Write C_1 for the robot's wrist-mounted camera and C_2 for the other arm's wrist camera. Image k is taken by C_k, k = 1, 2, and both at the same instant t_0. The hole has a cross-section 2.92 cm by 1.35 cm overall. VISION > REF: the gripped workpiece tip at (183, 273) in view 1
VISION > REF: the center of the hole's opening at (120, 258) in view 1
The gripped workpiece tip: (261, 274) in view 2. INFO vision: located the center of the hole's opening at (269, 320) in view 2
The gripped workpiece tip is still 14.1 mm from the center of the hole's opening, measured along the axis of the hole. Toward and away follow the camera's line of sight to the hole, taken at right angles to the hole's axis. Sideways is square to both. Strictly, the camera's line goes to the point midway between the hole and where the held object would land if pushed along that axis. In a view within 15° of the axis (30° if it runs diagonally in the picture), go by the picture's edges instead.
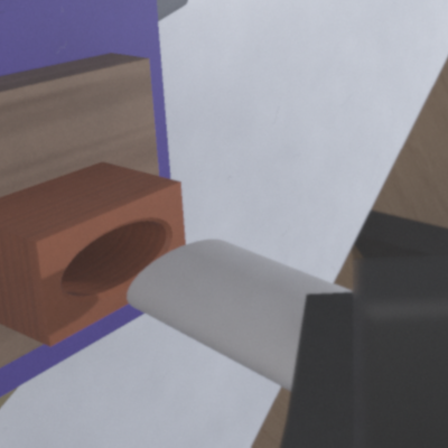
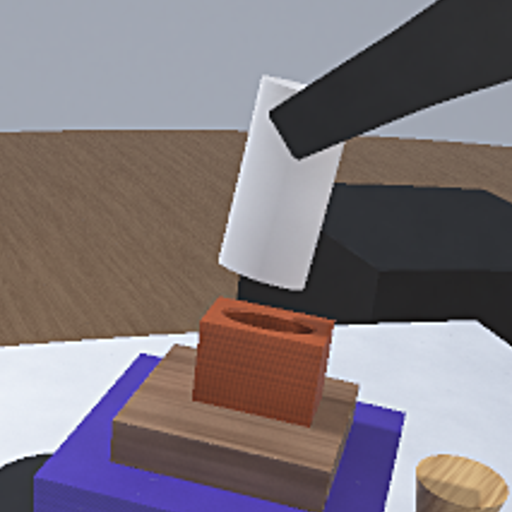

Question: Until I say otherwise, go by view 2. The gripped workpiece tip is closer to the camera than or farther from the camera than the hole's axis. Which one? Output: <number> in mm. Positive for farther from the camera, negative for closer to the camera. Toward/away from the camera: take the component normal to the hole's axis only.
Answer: 2.7
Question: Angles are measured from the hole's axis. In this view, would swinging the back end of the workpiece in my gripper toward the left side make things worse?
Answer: No
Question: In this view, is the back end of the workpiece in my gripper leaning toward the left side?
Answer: No
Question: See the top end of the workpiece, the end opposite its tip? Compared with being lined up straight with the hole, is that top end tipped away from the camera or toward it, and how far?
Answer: Toward the camera, 2 degrees.
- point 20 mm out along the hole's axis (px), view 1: (186, 280)
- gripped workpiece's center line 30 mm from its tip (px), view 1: (278, 316)
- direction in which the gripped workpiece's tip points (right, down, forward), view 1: [-0.77, -0.15, 0.62]
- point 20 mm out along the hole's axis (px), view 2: (276, 261)
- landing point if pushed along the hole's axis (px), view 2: (255, 315)
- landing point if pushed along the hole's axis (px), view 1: (138, 257)
